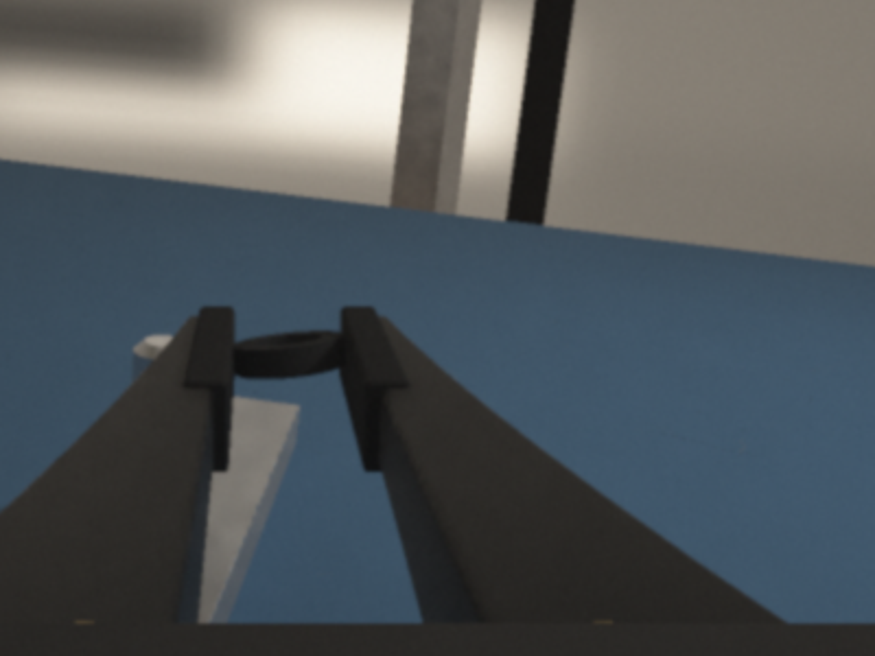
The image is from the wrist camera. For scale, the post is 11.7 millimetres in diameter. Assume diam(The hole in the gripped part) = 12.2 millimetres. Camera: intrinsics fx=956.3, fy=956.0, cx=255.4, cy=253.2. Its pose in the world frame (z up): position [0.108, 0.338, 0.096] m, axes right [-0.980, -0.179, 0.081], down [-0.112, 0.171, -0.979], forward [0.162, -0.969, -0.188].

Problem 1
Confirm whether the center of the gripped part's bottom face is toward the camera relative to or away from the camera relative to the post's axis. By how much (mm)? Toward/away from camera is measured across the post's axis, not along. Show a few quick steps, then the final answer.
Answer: Leading end at (290, 368), post at (164, 341)
Gap along the axis ≈ 2.4 mm
Pushed straight on, it lands at (289, 381)
Its miss has a component of 31.2 px toward the camera
Scale that way ≈ 1.64 px/mm
Offset = 31.2 / 1.64 = 19.0 mm
Final answer: Toward, 19.0 mm
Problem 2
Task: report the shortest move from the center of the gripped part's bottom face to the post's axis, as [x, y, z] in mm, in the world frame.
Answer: [26.5, -14.3, 0.0]
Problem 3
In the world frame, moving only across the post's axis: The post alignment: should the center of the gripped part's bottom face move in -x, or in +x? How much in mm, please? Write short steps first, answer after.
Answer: Move right ≈ -23.3 mm, along [-0.98, -0.19, 0.00]
Move away from the camera ≈ 19.0 mm, along [0.19, -0.98, 0.00]
x: -23.3 × -0.98 + 19.0 × 0.19 = 26.4 mm
Final answer: +x, 26.4 mm
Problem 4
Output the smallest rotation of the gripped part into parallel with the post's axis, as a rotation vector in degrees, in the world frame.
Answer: [-6, -12, 0]
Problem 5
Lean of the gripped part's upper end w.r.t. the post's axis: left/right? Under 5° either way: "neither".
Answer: Left
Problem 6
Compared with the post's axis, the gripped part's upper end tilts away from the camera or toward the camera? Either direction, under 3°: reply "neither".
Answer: Away
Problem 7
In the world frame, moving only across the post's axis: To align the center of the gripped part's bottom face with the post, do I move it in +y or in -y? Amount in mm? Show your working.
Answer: Move right ≈ -23.3 mm, along [-0.98, -0.19, 0.00]
Move away from the camera ≈ 19.0 mm, along [0.19, -0.98, 0.00]
y: -23.3 × -0.19 + 19.0 × -0.98 = -14.2 mm
Final answer: -y, 14.2 mm
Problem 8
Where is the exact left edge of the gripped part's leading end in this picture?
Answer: (235, 374)
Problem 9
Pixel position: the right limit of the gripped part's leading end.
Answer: (346, 362)
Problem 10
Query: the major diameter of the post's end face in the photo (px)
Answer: 40 px
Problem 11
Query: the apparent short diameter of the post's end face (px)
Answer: 11 px
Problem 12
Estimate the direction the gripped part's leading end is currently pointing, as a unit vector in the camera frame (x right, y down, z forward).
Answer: [0.11, 0.99, 0.04]
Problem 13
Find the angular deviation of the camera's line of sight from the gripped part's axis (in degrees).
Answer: 80°
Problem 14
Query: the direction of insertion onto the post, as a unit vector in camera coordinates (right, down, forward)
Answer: [-0.08, 0.98, 0.19]
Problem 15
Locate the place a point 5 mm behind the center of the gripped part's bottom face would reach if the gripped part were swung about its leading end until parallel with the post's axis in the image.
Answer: (293, 340)
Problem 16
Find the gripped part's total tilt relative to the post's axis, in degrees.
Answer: 14°
